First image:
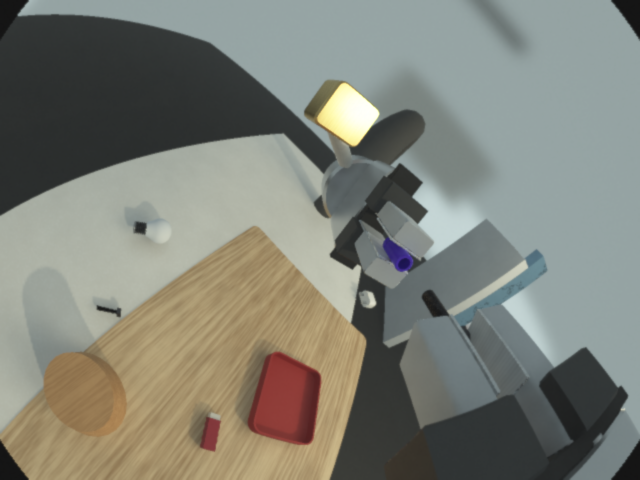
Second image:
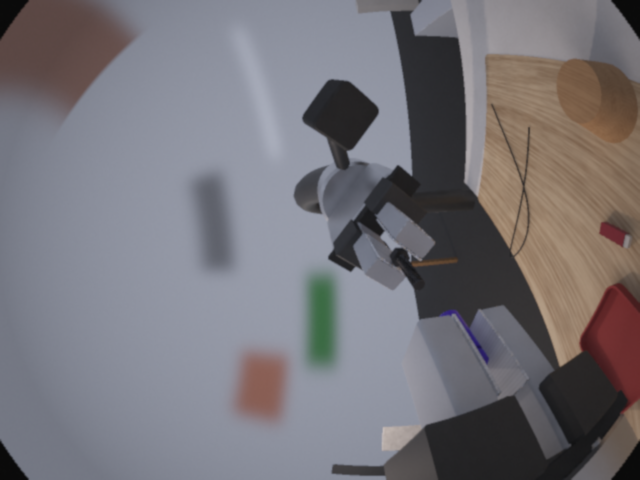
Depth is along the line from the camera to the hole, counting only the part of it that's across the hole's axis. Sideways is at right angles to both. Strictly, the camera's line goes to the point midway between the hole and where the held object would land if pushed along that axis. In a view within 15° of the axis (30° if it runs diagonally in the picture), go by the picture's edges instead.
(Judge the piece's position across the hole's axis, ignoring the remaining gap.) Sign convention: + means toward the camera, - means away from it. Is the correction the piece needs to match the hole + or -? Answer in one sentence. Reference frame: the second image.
The correction is +.
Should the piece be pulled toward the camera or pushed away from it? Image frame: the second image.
pulled
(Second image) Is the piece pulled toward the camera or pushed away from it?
pushed
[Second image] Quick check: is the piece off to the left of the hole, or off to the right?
It's off to the left.
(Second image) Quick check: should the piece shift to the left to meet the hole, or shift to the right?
It should shift to the right.
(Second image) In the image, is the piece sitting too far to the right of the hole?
No
